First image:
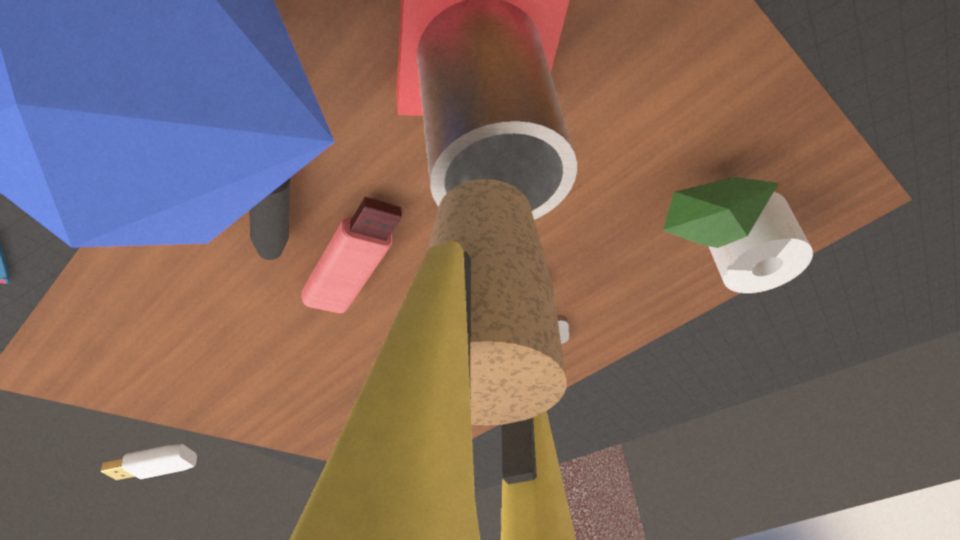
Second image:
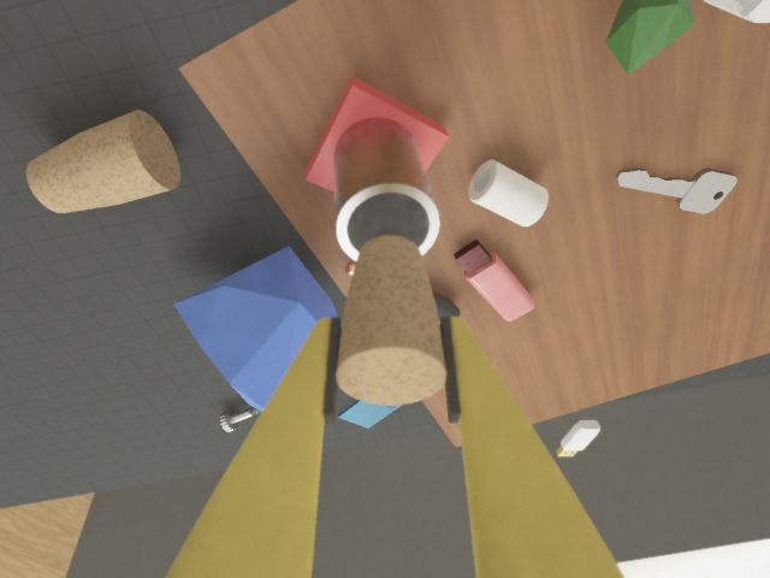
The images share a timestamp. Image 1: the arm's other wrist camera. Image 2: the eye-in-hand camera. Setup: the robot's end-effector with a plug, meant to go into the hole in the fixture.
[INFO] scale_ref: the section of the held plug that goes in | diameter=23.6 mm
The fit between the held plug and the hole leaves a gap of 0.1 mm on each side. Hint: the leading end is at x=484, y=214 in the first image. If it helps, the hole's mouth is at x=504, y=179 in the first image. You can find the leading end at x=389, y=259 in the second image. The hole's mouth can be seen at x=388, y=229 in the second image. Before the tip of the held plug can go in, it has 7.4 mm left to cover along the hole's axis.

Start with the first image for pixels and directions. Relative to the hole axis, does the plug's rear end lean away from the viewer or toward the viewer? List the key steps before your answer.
If it were straight, the plug would be seen about 48° from end-on
It's seen about 45° from end-on
Its rear end leans 48 - 45 = 3° toward the viewer, so its leading end points away from the viewer
=> Toward
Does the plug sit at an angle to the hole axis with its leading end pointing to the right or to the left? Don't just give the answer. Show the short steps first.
Leading end at x=484, y=214
30 mm back along its center line: x=486, y=342
If it were straight, that would be at x=506, y=347
The difference has a component of 19.3 px to the left
At about 6.03 px/mm, that's 19.3 / 6.03 = 3.2 mm
Its rear end leans asin(3.2 / 30) = 6° that way, so its leading end points to the right
=> Right
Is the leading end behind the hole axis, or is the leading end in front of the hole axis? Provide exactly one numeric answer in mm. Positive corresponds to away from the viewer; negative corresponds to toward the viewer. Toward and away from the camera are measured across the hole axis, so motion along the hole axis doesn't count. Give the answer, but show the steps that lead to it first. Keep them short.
The first image: leading end at x=484, y=214, hole at x=504, y=179
The second image: leading end at x=389, y=259, hole at x=388, y=229
Let g be the gap along the axis, d the offset away from the first image's camera, and s the offset to the right in the first image
s ≈ -5.0 mm
In the first image it looks 5.8 mm out along the axis: 0.72 g + 0.7 d + 0.02 s = 5.8
In the second image it looks -1.1 mm across the axis (right is positive): 0.93 d + 0.38 s = -1.1
Solving: g = 7.4 mm, d = 0.9 mm
=> 0.9
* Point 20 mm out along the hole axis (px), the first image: x=519, y=257
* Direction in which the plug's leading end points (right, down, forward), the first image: [0.00, -0.76, 0.65]
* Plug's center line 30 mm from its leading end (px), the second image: x=390, y=348
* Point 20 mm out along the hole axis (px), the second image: x=396, y=275
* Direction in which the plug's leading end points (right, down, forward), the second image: [0.00, -0.76, 0.65]
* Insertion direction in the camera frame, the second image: [-0.10, -0.70, 0.71]
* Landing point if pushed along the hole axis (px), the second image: x=387, y=243
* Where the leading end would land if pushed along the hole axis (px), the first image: x=479, y=186
